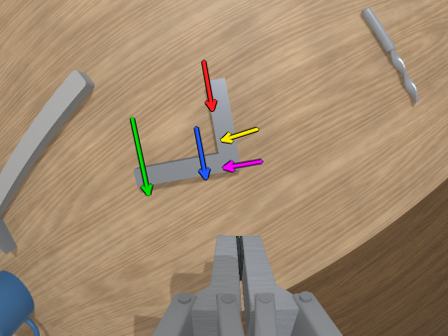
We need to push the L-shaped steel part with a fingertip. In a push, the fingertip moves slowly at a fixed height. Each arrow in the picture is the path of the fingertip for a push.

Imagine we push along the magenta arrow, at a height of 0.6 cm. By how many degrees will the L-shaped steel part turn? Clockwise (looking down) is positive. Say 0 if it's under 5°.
18
